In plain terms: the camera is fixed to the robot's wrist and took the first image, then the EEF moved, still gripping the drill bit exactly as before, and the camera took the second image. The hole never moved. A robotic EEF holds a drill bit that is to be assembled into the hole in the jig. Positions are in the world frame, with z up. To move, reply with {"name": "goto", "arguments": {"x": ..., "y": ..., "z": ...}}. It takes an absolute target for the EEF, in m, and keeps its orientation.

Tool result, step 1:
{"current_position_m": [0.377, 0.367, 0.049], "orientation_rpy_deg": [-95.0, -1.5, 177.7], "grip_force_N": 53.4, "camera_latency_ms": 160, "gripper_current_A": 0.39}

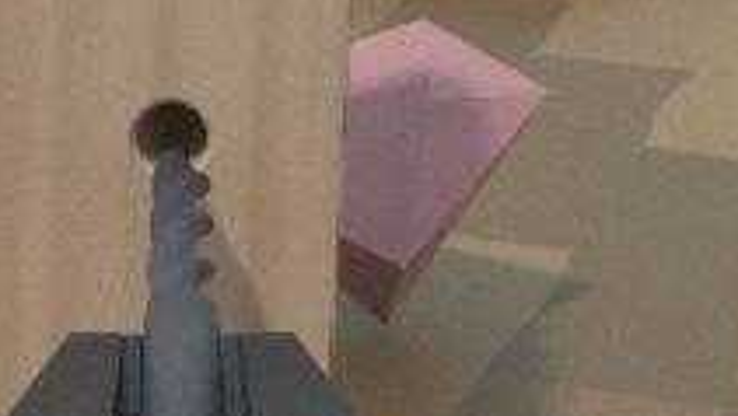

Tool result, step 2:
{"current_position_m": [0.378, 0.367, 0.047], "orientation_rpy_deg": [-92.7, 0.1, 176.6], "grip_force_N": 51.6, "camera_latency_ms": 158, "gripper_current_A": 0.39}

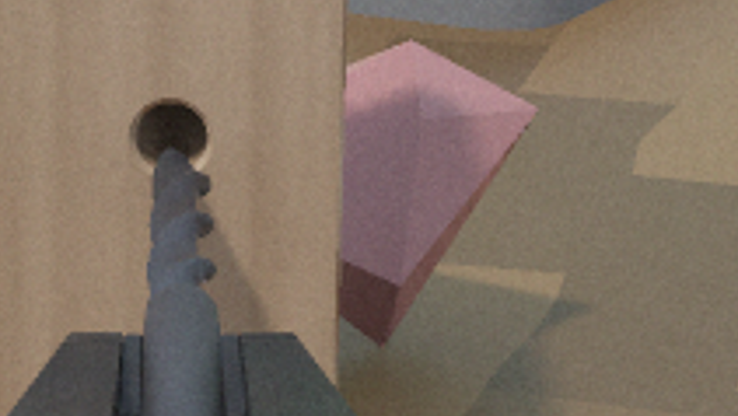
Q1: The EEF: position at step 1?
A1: [0.377, 0.367, 0.049]
